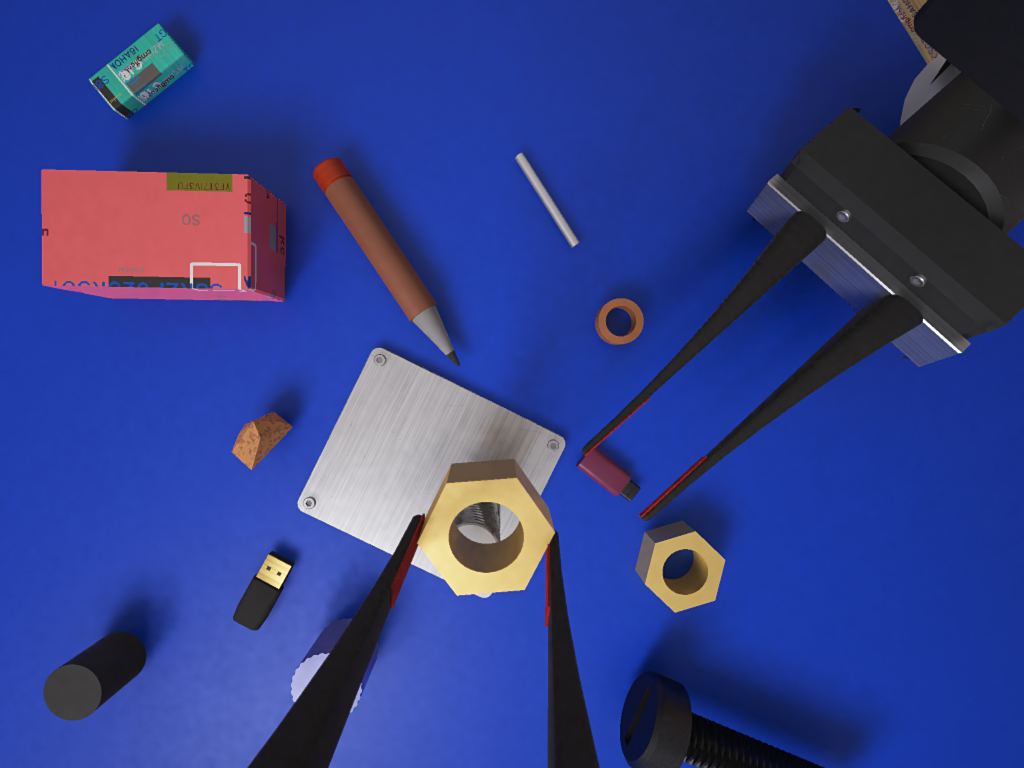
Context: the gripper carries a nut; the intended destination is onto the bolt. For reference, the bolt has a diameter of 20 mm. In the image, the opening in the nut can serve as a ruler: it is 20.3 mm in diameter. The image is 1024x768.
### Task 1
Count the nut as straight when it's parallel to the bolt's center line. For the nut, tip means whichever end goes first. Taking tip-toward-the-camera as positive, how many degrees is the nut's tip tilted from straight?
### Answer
8 degrees

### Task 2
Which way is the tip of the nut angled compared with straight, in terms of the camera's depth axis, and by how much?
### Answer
Toward the camera, 8°

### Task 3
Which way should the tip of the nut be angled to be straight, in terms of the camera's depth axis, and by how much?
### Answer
Away from the camera, 8°

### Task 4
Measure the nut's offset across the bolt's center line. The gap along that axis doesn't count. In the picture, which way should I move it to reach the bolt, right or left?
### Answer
left

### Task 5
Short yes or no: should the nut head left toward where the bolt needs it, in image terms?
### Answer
Yes

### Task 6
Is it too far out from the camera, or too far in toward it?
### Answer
Too far in toward the camera, 17 mm.

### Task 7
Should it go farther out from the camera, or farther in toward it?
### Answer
Farther out from the camera, 17 mm.

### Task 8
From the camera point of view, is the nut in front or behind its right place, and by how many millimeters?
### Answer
In front, 17 mm
